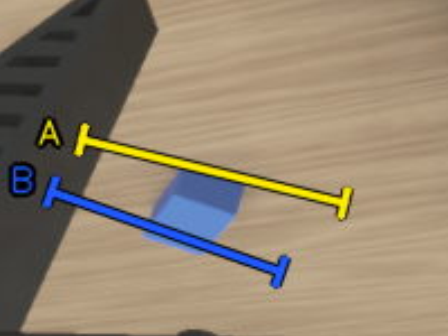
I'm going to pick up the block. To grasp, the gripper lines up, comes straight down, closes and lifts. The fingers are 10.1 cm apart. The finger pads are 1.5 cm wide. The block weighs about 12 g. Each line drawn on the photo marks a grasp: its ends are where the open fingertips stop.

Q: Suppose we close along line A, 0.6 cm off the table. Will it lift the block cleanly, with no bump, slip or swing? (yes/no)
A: no
